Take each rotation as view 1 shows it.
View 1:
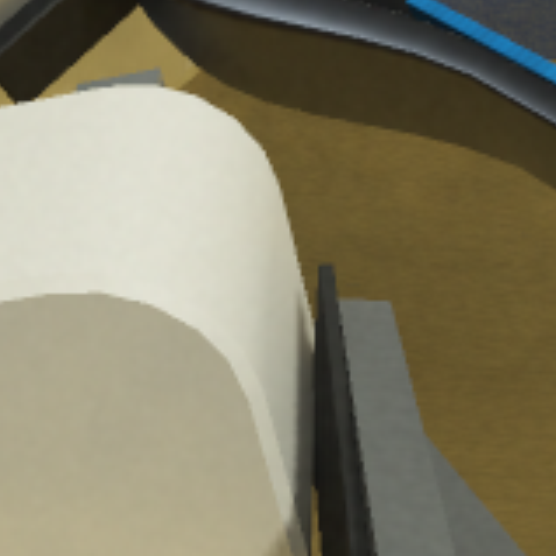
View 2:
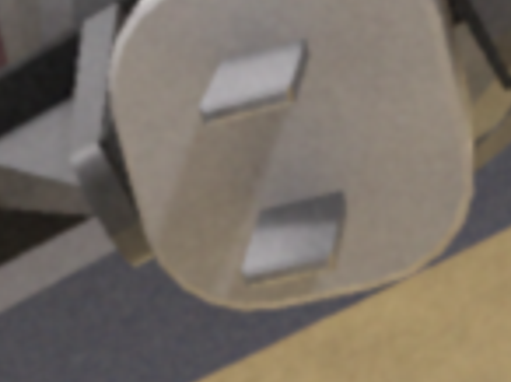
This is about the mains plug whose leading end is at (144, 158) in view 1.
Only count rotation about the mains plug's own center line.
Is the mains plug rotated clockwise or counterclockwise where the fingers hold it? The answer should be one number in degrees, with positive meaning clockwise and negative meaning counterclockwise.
-14
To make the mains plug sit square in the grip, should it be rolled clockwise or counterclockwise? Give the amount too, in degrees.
14 degrees clockwise
